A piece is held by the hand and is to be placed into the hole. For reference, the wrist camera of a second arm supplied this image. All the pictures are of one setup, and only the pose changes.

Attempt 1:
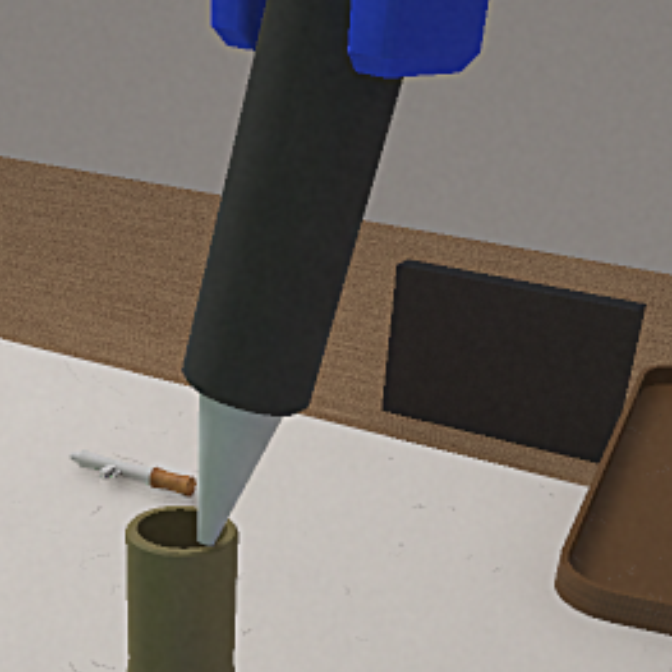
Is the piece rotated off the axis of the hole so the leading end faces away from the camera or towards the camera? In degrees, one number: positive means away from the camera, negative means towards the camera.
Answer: -4.4
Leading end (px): (205, 541)
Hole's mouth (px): (182, 528)

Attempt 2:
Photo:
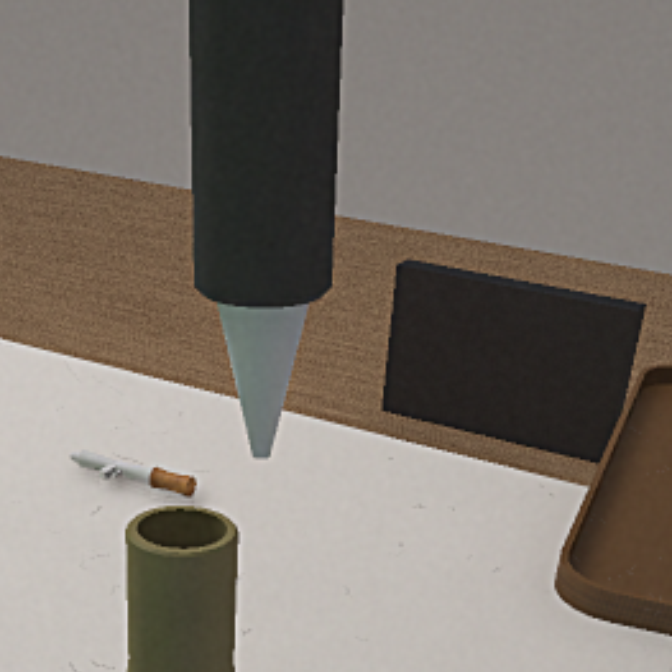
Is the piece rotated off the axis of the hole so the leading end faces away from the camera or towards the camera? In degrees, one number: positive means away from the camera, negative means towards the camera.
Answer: -2.7
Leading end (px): (261, 455)
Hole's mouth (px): (182, 528)

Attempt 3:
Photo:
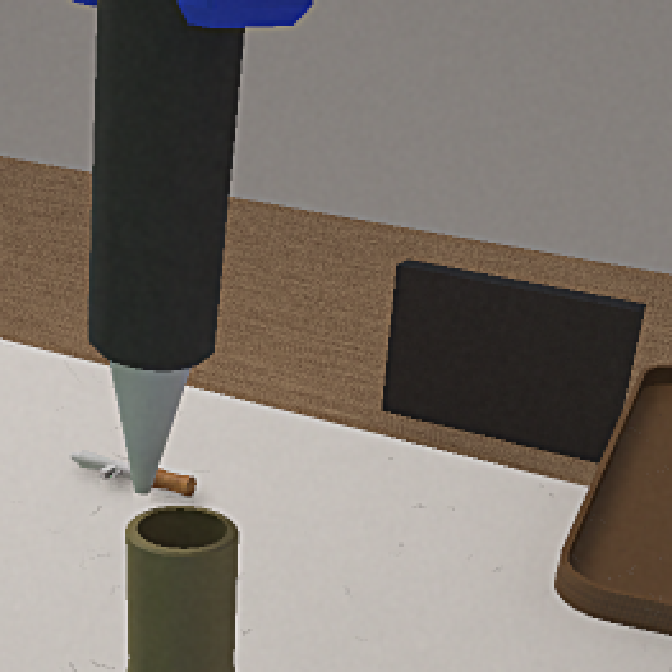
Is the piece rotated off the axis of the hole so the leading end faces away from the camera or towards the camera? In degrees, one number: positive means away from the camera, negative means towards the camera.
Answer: 2.6
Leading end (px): (142, 490)
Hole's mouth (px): (182, 528)

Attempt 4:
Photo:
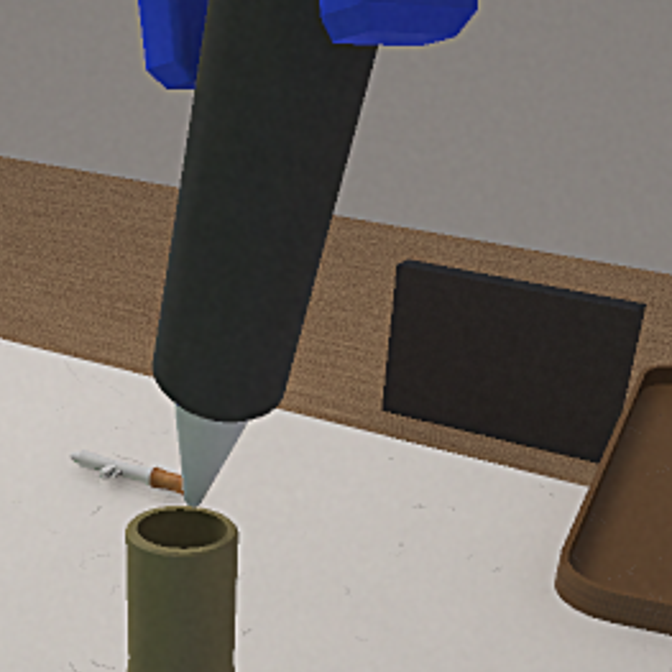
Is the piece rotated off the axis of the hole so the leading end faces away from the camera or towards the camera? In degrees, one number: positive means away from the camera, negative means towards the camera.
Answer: 19.8
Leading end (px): (192, 500)
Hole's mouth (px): (182, 528)

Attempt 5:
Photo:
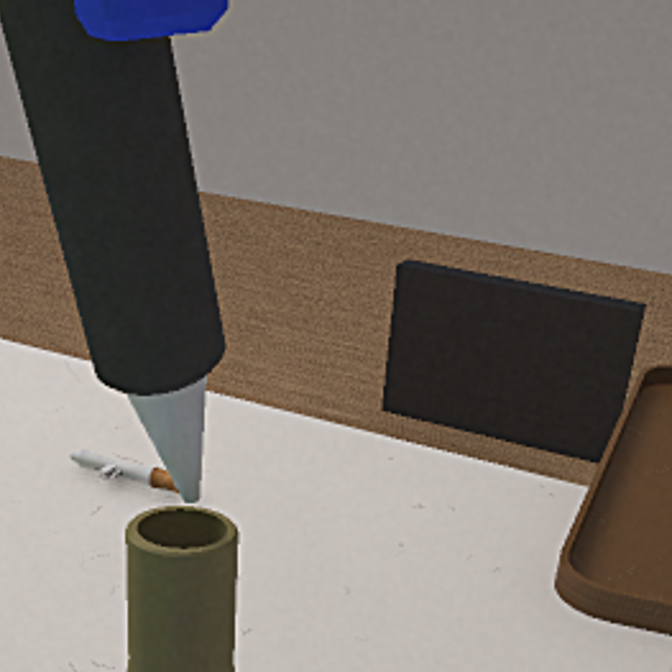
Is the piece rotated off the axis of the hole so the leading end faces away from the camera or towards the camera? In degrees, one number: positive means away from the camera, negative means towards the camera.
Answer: 10.5
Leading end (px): (191, 498)
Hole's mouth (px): (182, 528)

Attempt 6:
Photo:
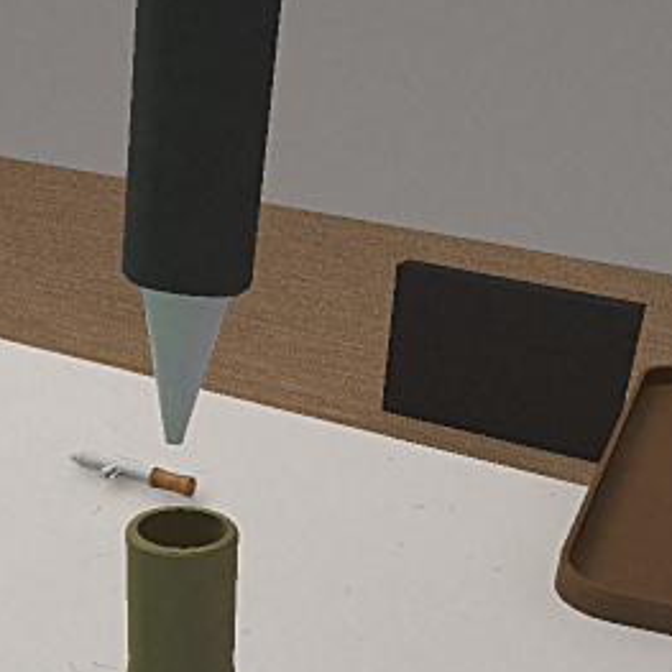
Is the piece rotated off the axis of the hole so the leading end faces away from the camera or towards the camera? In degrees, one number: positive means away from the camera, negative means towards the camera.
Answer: -6.2
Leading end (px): (173, 442)
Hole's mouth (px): (182, 528)

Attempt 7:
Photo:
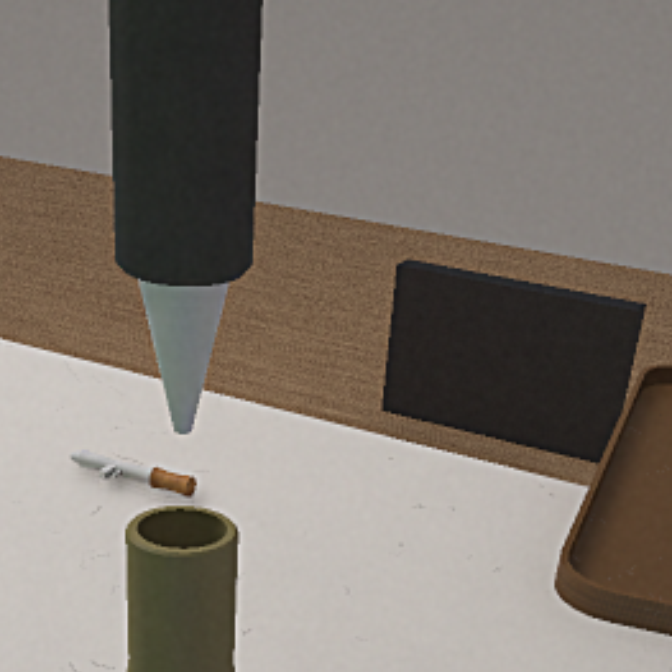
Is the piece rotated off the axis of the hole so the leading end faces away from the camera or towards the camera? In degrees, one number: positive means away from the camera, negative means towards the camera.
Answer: 0.0
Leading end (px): (182, 430)
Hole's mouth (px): (182, 528)
